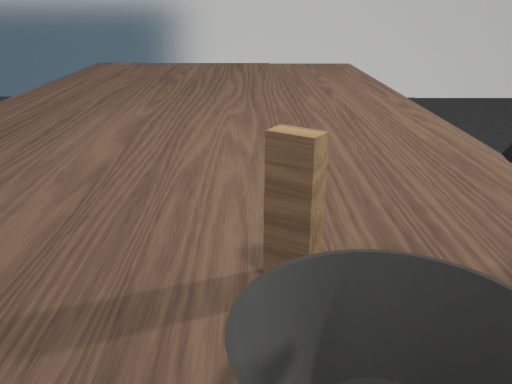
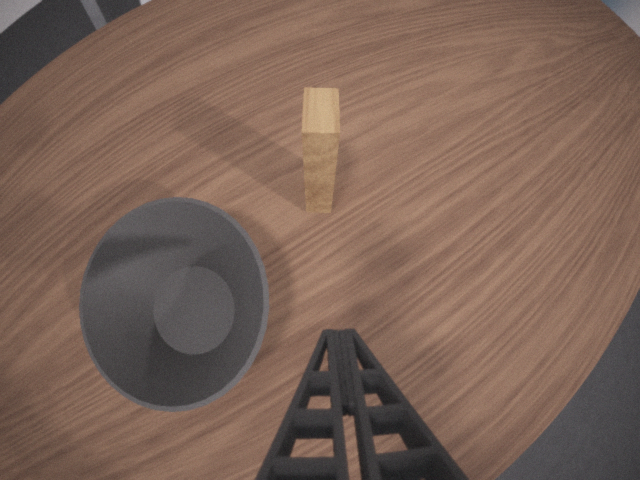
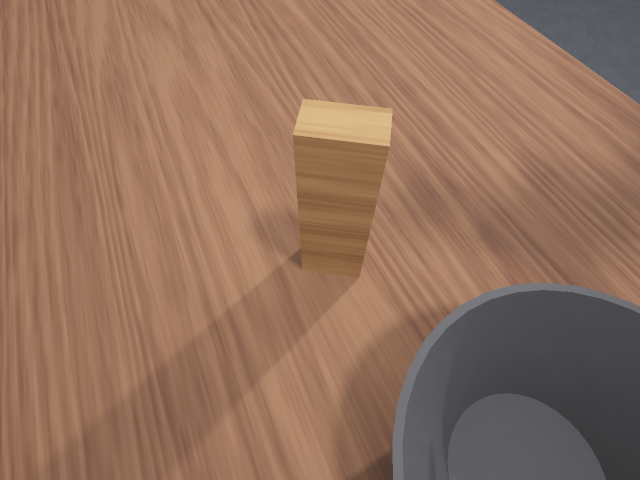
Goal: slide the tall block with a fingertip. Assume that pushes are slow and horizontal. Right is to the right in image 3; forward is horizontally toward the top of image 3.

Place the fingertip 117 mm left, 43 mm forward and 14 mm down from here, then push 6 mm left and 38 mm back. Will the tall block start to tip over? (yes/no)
yes
